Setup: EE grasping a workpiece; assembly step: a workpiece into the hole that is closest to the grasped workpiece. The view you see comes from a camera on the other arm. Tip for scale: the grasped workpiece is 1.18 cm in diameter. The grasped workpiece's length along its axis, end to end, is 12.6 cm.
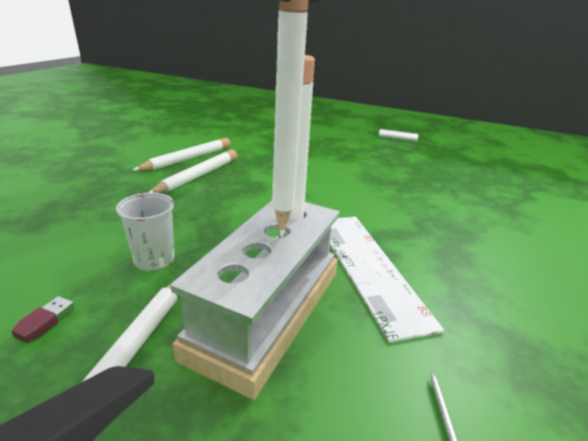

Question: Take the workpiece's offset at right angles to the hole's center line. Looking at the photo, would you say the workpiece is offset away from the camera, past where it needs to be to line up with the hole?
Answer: No

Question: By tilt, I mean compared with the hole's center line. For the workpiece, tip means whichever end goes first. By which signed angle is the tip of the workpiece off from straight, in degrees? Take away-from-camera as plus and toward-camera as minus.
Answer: +2°

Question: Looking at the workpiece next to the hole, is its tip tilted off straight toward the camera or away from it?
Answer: Its tip is tilted off away from the camera.

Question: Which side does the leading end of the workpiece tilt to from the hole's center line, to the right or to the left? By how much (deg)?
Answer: left, 1°

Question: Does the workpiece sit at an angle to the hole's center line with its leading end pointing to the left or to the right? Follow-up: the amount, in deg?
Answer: left, 1°

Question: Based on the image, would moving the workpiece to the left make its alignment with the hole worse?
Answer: No

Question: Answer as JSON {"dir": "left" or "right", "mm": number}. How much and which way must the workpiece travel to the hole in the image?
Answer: {"dir": "left", "mm": 2.6}

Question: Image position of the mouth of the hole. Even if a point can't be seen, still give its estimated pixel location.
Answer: (277, 230)

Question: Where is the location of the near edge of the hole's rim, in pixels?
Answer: (276, 237)

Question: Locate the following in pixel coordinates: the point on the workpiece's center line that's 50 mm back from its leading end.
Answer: (285, 154)

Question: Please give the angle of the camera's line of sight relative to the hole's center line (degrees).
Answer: 58°

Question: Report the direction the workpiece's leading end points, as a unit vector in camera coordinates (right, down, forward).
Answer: [-0.06, 0.84, 0.54]

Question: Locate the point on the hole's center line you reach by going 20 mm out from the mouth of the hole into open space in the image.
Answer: (278, 199)

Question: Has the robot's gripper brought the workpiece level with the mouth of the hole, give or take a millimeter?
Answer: yes

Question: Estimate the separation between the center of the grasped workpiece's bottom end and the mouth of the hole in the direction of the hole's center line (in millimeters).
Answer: 0.4 mm

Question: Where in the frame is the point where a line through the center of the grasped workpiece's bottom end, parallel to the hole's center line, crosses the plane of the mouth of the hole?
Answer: (281, 236)

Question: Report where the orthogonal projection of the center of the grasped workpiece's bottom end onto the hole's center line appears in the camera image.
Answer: (277, 229)

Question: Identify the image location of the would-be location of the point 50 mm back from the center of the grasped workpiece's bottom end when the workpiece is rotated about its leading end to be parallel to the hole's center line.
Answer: (284, 152)

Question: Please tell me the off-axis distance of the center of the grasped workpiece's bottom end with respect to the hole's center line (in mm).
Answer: 7.1 mm
